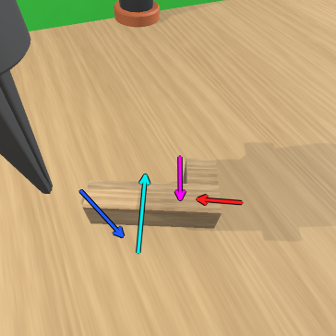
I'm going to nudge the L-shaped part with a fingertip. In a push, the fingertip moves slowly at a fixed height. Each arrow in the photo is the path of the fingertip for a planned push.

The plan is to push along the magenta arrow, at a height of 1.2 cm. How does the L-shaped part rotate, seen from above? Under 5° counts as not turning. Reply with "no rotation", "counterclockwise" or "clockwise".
clockwise
